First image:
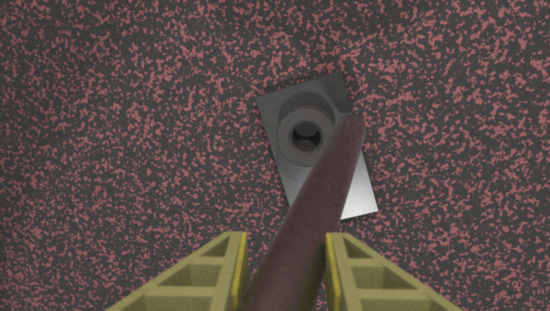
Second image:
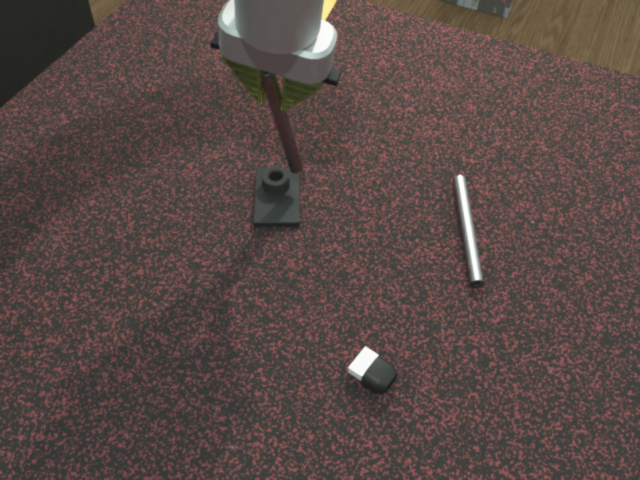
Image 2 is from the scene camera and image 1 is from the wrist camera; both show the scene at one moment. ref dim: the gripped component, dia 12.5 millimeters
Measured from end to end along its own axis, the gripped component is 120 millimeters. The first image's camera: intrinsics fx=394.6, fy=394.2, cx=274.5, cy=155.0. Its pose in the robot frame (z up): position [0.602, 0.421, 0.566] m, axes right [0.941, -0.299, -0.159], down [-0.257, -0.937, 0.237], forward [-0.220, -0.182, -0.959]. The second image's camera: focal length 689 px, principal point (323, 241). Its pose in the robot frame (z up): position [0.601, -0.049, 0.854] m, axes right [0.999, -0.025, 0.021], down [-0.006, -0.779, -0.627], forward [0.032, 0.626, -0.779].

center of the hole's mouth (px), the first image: (305, 138)
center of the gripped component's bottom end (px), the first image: (350, 129)
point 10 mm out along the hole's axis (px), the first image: (303, 142)
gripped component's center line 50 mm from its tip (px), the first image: (327, 185)
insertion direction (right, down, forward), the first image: [0.16, -0.24, 0.96]
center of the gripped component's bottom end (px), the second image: (296, 168)
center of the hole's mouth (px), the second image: (275, 175)
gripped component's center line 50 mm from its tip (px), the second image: (285, 131)
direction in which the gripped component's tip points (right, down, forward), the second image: [0.16, 0.53, 0.83]
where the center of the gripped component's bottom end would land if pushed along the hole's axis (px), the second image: (296, 175)
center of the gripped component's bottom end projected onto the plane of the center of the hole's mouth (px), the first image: (349, 126)
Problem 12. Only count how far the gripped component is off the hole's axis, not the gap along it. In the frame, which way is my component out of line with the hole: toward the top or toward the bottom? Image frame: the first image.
top
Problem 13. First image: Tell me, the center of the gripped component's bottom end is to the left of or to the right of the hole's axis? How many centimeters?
right, 1.84 cm
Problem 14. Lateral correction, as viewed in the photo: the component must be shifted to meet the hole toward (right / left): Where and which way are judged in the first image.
Left
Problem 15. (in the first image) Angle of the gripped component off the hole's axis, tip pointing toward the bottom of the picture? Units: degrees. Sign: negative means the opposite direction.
-8.7
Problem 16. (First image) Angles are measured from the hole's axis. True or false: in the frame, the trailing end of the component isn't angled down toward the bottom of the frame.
False
